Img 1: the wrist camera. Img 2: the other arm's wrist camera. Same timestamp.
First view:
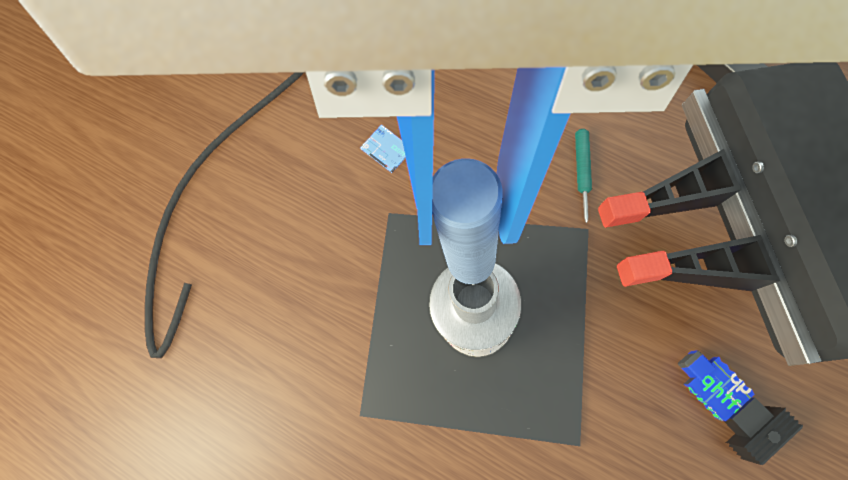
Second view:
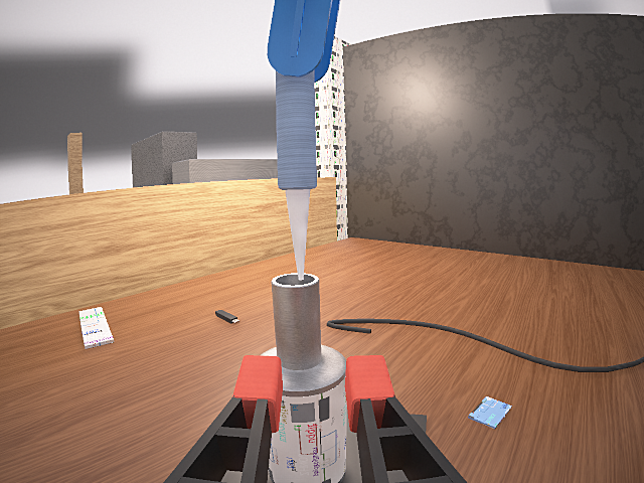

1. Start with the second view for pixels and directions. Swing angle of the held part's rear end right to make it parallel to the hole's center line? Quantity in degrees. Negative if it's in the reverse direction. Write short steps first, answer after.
Bottom at (300, 279)
50 mm back along its center line: (296, 166)
If it were straight, that would be at (297, 166)
The difference has a component of 0.1 px left
At about 2.33 px/mm, that's 0.1 / 2.33 = 0.0 mm
Its rear end leans asin(0.0 / 50) = 0° that way
Answer: 0

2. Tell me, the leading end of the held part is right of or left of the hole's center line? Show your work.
Bottom at (300, 279), hole at (295, 279)
Gap along the axis ≈ 0.2 mm
Pushed straight in, it lands at (300, 279)
Its miss has a component of 5.8 px right
Scale that way ≈ 2.22 px/mm
Offset = 5.8 / 2.22 = 2.6 mm
Answer: right
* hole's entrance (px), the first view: (473, 288)
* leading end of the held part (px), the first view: (473, 281)
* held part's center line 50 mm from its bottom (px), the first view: (470, 254)
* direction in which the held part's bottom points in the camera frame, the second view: [0.02, 0.98, 0.18]
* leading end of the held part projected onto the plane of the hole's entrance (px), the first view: (473, 282)

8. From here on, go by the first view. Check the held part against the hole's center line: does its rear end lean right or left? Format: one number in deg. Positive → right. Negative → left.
0
